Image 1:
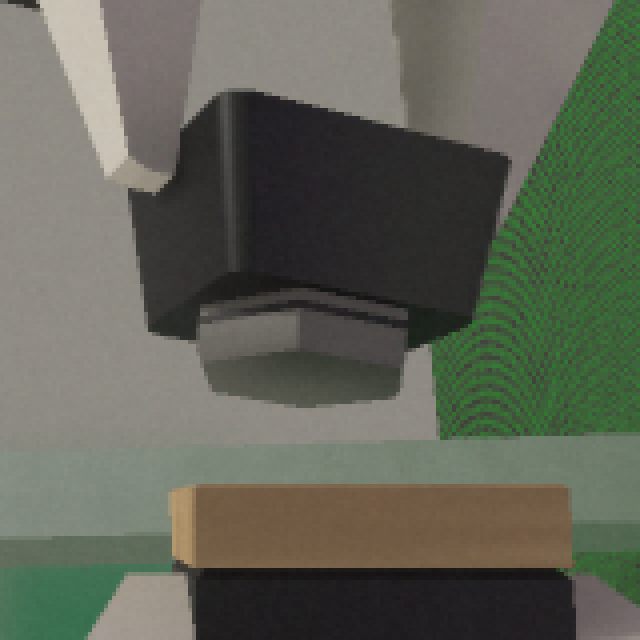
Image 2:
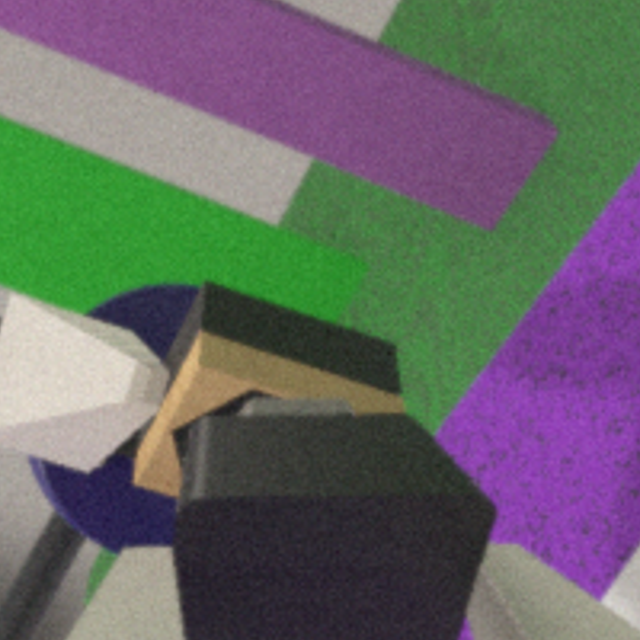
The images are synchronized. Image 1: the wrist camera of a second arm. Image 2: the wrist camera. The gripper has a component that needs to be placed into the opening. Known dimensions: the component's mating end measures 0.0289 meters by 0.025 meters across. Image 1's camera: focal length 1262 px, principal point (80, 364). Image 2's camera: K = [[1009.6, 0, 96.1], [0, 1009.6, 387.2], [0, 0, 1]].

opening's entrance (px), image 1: (347, 487)
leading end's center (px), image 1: (301, 381)
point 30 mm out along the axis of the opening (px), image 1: (341, 226)
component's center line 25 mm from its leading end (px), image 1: (308, 197)
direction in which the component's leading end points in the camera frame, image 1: [-0.09, 0.96, -0.27]
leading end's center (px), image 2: (288, 459)
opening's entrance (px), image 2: (263, 459)
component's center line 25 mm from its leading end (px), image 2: (318, 577)
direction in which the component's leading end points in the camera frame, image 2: [-0.01, -0.59, 0.81]
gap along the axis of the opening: 14 mm
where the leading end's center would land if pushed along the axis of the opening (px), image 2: (287, 399)
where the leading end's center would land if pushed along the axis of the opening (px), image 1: (303, 488)
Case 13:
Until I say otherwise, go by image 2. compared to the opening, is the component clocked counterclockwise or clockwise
counterclockwise
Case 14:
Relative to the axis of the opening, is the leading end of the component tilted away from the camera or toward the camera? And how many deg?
away, 7°
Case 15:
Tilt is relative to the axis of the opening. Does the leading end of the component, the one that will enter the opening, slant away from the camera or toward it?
away
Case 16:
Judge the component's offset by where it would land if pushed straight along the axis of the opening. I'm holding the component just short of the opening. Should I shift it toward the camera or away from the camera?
I should shift it away from the camera.
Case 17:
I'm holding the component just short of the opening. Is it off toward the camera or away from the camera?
It's off toward the camera.
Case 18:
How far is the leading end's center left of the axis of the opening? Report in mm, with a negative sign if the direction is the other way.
-4
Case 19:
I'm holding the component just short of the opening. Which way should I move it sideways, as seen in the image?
Left.
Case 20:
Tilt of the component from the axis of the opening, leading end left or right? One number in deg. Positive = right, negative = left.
-8
